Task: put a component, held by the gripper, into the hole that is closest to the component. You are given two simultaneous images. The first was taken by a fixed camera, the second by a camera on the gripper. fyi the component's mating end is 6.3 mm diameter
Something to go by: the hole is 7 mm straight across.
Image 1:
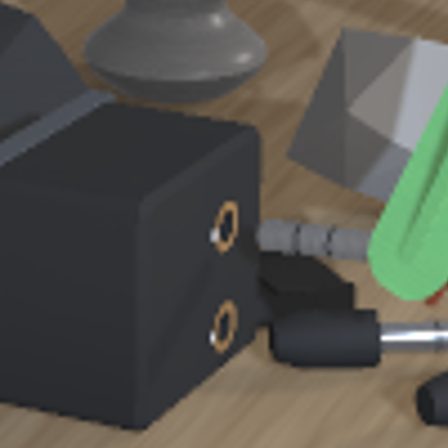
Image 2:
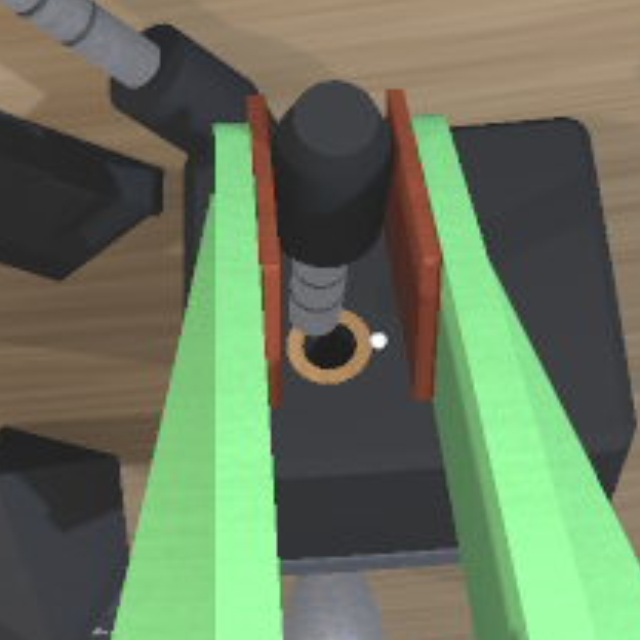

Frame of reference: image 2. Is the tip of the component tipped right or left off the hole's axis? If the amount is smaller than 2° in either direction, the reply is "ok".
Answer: Left
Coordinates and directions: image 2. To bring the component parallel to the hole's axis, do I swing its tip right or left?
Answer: Right
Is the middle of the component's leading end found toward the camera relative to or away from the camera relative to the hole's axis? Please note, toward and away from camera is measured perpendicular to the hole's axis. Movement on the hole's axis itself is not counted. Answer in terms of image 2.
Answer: Away
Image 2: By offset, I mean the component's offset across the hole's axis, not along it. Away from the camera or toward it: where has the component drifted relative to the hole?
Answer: Away from it
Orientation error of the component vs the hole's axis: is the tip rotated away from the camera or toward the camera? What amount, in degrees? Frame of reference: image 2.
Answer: Away, 5°
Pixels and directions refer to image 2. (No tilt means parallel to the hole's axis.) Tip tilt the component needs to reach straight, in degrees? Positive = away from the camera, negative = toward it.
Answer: -5°
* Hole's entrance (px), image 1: (226, 226)
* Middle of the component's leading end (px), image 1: (262, 233)
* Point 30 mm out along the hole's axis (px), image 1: (361, 250)
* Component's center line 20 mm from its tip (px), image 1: (348, 244)
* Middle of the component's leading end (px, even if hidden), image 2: (314, 315)
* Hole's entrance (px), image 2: (329, 345)
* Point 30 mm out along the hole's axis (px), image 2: (318, 232)
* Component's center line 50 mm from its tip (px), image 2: (334, 127)
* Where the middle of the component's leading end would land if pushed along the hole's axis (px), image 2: (317, 340)
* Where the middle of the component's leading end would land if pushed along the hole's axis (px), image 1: (229, 228)
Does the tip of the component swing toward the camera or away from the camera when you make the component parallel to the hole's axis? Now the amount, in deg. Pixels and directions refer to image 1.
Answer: Toward, 6°
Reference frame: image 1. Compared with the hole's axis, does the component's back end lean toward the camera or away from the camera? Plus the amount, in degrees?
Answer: Toward, 6°
